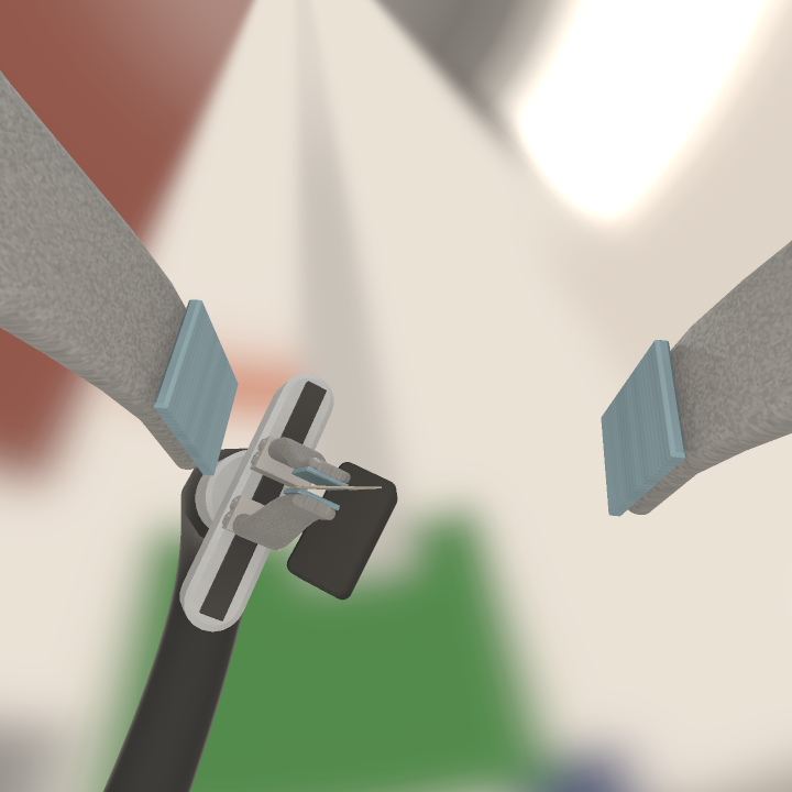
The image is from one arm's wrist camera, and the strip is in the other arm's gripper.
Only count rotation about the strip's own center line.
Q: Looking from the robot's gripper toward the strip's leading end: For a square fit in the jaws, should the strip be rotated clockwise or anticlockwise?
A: Anticlockwise

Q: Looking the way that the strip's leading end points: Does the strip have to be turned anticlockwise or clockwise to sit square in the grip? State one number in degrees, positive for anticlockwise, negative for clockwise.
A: 23

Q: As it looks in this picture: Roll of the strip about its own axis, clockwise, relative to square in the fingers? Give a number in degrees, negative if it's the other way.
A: -23
